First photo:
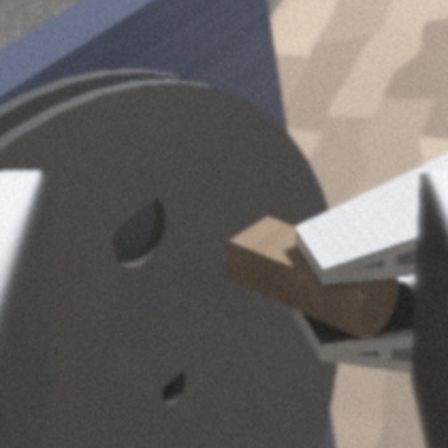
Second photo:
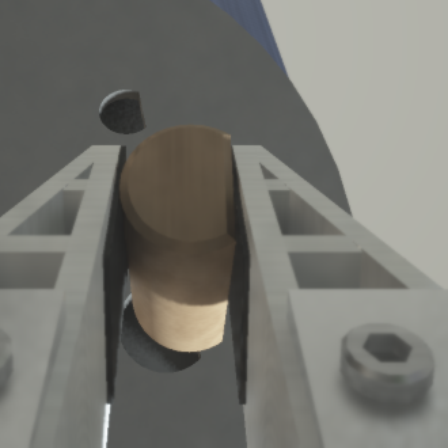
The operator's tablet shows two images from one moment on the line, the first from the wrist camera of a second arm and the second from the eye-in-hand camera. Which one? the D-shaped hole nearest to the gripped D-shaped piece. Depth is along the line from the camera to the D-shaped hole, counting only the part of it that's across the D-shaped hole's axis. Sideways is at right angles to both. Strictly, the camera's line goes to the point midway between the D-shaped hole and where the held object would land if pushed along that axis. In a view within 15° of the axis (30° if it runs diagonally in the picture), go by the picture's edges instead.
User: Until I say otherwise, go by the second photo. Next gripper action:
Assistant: Tilt the gripped D-shaped piece's tail end 3° away from the camera, pivoting on its tip. Turn it 11° counterclockwise, as seen from its tail end. Shift the gripped D-shaped piece 2.9 mm left and 5.5 mm away from the camera. Then push it straight in.
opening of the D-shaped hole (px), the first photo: [140, 231]
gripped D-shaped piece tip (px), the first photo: [245, 245]
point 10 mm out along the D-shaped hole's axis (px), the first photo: [175, 246]
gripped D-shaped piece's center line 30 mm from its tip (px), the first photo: [372, 298]
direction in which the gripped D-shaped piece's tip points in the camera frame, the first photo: [-0.78, -0.21, 0.59]
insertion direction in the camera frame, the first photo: [-0.75, -0.19, 0.63]
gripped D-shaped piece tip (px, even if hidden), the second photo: [188, 296]
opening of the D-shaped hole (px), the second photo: [165, 323]
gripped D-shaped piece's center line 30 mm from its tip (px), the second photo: [191, 189]
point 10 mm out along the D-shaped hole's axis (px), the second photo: [167, 298]
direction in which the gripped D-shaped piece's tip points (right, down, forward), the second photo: [0.00, 0.62, 0.78]
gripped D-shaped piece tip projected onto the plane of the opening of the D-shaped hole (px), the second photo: [180, 360]
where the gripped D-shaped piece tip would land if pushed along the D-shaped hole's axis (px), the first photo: [158, 210]

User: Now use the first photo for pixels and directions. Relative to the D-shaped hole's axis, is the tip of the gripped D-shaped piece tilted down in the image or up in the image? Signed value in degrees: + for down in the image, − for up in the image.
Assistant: 0

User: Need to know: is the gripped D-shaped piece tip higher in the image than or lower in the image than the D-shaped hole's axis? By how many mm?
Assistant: higher, 5.3 mm
